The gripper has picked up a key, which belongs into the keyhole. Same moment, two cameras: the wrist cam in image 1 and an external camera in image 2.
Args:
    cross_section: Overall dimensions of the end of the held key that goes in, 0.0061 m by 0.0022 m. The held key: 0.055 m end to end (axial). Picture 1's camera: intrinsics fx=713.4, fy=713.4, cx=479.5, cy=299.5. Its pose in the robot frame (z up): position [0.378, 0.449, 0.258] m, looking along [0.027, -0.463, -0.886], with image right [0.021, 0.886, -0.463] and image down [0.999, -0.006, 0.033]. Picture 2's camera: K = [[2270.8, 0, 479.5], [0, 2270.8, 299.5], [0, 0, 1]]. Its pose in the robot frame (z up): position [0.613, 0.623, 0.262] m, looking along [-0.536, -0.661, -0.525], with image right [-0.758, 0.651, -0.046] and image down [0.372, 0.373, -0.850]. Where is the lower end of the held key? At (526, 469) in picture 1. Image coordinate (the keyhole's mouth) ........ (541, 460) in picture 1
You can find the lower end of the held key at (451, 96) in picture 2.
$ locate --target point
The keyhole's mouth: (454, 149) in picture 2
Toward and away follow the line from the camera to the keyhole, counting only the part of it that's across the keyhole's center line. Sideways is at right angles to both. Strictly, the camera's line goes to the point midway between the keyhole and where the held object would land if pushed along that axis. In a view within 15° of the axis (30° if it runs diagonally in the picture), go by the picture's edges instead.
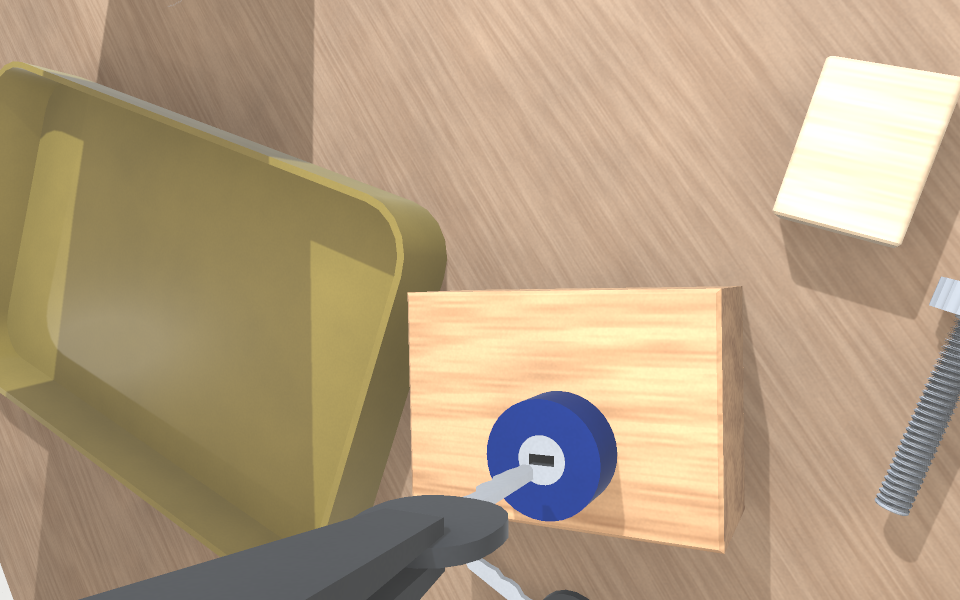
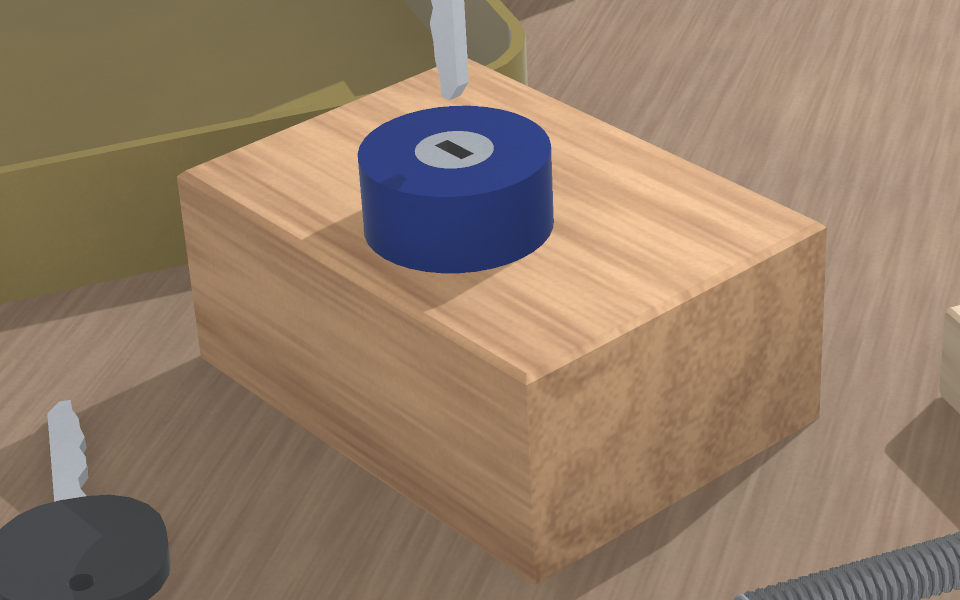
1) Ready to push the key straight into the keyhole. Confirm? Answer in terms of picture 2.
Yes. It's lined up and straight, so push it straight in.
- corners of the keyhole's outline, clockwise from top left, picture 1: (528, 453), (553, 456), (554, 467), (529, 464)
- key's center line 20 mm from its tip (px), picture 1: (486, 493)
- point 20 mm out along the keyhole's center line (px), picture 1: (505, 481)
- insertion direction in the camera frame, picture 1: [0.46, -0.03, 0.89]
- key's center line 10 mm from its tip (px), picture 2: (447, 35)
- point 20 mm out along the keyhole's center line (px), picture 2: (447, 30)
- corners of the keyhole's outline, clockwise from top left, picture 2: (434, 145), (447, 139), (474, 153), (461, 159)
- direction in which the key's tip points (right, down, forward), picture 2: [0.05, 0.85, 0.52]
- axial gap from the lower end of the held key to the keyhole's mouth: 9.2 mm
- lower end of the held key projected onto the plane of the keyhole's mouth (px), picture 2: (454, 149)
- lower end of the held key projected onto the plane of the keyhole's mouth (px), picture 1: (541, 460)
